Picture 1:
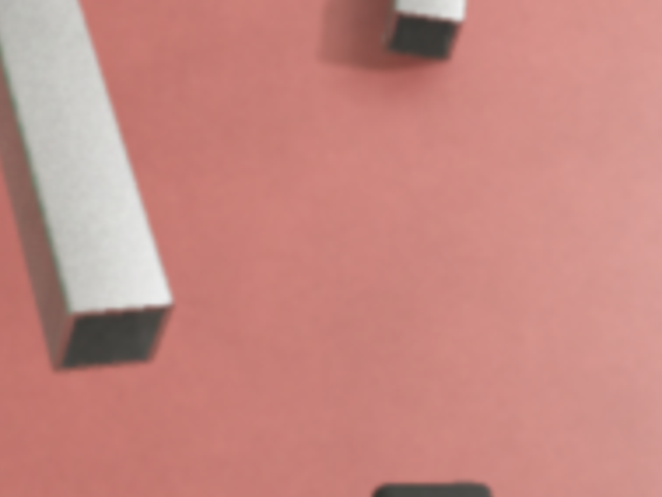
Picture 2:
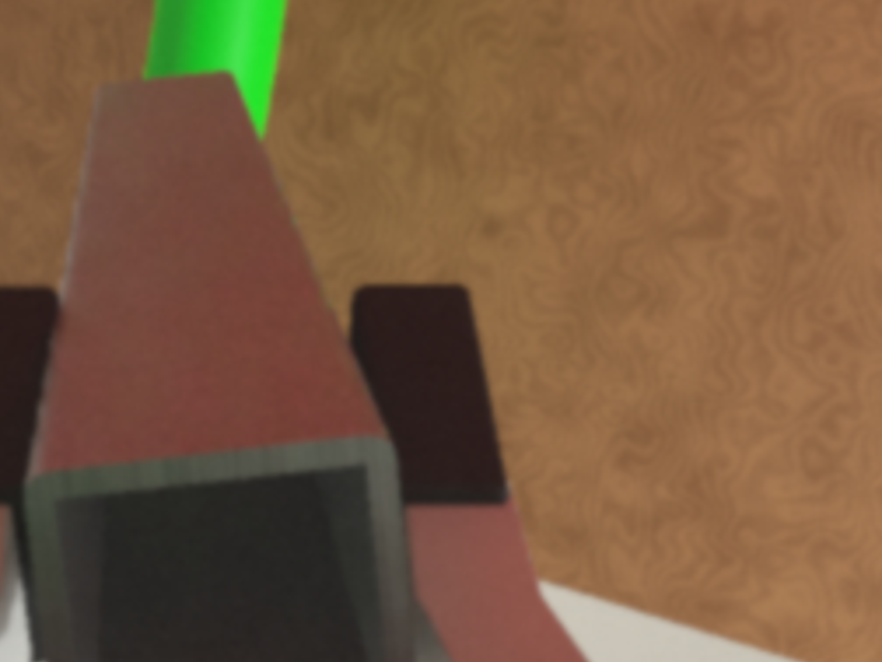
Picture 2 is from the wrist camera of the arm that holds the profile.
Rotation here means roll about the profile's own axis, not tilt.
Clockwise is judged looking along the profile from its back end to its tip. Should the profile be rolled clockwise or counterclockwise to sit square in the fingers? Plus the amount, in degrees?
6° clockwise
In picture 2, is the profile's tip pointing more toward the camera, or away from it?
Away
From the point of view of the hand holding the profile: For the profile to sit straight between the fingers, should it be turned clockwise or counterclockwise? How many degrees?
6° clockwise
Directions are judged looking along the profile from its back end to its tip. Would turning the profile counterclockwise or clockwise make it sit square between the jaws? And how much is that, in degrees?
6° clockwise
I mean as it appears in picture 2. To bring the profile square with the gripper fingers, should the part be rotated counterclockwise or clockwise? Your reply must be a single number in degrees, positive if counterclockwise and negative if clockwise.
-6
